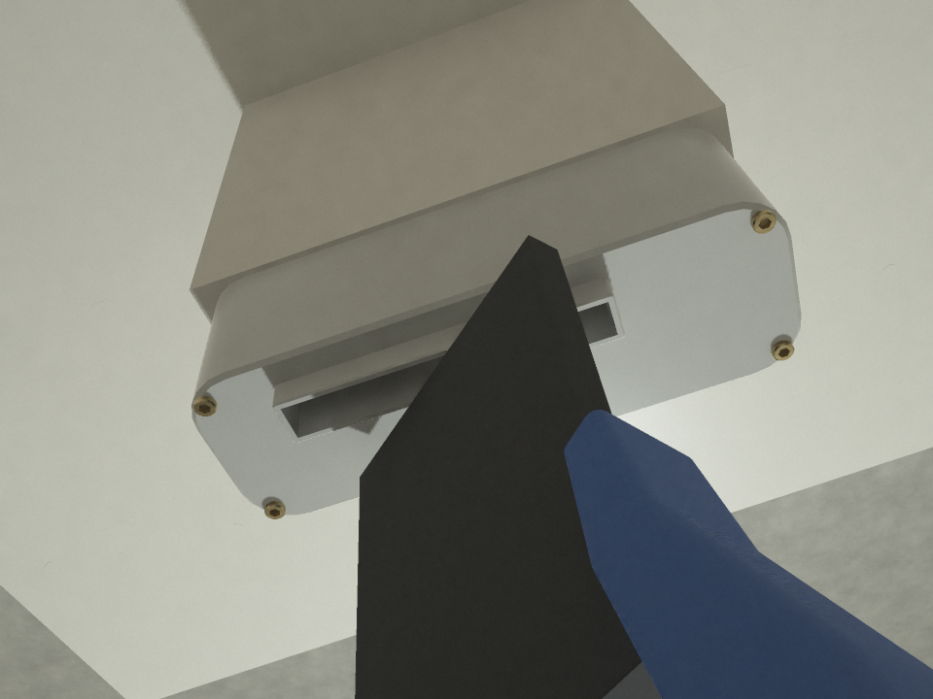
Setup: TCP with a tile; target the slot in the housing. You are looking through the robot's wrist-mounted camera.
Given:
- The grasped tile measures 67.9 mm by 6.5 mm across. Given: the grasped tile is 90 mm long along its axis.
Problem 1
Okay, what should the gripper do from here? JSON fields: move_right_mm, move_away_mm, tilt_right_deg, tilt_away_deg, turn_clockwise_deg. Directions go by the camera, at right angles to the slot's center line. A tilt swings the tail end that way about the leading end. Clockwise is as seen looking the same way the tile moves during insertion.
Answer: {"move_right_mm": -0.5, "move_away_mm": 0.4, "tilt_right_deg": 1, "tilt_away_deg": 0, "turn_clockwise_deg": 41}
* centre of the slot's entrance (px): x=448, y=372
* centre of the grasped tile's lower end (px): x=450, y=371
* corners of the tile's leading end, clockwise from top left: x=528, y=234, x=557, y=248, x=386, y=485, x=359, y=476
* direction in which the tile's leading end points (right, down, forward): [-0.09, -0.58, 0.81]
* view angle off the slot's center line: 37°

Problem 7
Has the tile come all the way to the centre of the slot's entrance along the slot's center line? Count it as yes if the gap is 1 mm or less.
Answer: yes
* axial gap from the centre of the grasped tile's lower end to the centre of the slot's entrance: 1 mm
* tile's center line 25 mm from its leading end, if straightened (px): x=461, y=454
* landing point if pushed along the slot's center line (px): x=450, y=370
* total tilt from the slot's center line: 1°
